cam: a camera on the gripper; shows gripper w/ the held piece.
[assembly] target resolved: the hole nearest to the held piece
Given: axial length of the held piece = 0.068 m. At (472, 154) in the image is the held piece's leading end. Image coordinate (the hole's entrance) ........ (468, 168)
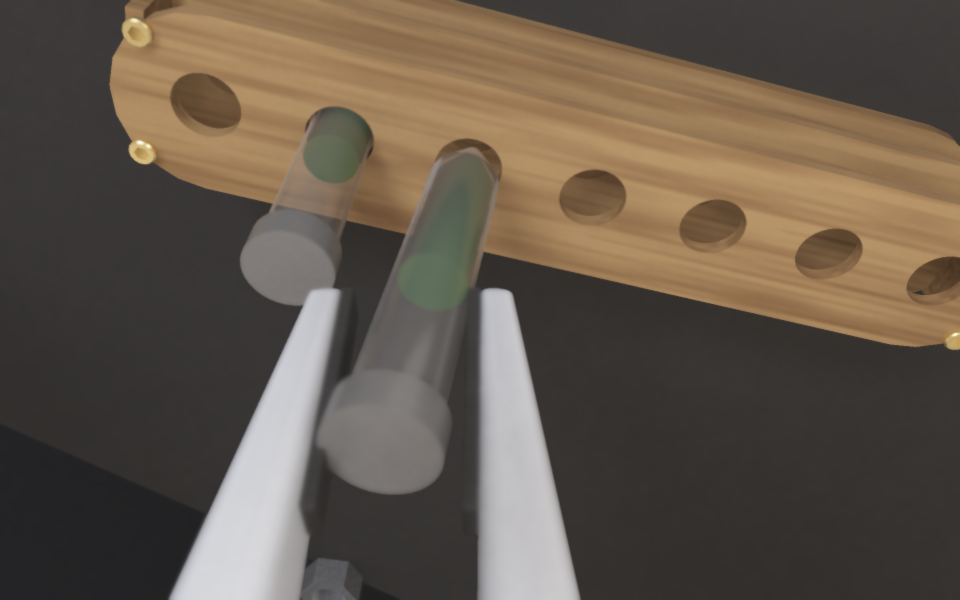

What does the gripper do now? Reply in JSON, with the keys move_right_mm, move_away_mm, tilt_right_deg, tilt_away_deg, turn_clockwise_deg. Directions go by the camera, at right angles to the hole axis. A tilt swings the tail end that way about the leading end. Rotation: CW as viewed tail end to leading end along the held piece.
{"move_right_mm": -0.4, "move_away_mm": 6.5, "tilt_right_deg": 5, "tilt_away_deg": 3, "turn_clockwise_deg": 0}
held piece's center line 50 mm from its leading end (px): (413, 343)
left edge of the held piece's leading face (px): (464, 153)
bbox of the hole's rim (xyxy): [434, 138, 501, 197]
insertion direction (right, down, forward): [0.06, -0.65, 0.76]
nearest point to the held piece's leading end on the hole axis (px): (465, 186)
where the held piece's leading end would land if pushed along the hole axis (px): (475, 137)
